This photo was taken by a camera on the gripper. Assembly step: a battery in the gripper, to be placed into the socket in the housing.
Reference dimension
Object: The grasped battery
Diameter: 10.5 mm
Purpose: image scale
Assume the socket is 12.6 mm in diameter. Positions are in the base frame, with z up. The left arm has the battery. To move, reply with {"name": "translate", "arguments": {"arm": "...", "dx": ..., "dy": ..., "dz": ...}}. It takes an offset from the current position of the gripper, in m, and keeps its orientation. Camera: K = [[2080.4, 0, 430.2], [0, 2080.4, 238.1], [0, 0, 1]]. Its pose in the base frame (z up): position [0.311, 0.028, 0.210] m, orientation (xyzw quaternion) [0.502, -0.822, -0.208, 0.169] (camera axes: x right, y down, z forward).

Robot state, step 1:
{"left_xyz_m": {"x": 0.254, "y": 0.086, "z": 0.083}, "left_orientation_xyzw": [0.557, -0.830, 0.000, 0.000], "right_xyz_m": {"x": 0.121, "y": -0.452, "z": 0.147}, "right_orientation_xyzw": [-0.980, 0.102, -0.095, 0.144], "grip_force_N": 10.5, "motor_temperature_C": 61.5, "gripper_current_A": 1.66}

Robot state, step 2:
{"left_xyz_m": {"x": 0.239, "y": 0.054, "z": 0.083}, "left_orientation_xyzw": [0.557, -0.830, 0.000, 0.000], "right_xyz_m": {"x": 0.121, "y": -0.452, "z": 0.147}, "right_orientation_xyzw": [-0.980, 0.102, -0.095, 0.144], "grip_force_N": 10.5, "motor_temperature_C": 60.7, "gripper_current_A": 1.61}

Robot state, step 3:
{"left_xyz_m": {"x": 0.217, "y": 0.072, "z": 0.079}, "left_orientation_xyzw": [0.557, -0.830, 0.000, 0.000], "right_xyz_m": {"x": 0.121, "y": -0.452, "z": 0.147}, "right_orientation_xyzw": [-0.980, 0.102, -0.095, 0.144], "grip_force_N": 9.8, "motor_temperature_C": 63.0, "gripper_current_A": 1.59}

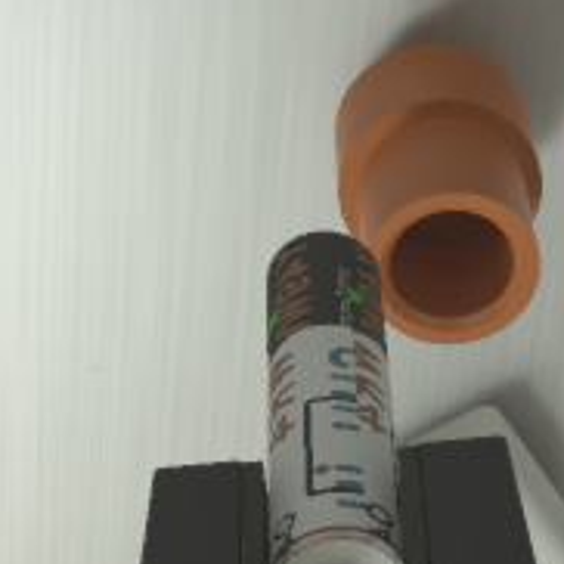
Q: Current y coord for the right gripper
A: -0.452 m
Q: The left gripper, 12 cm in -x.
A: {"name": "translate", "arguments": {"arm": "left", "dx": -0.120, "dy": 0.000, "dz": 0.000}}
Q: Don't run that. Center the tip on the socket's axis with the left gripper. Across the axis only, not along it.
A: {"name": "translate", "arguments": {"arm": "left", "dx": -0.011, "dy": -0.009, "dz": 0.000}}
